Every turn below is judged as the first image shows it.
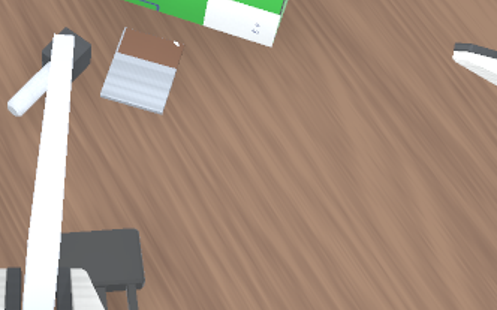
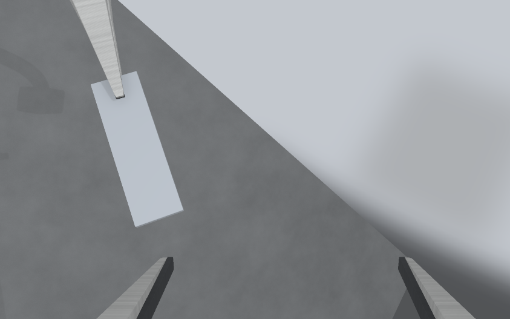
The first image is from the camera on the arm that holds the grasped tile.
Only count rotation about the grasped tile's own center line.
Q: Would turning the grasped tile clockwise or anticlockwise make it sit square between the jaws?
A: anticlockwise
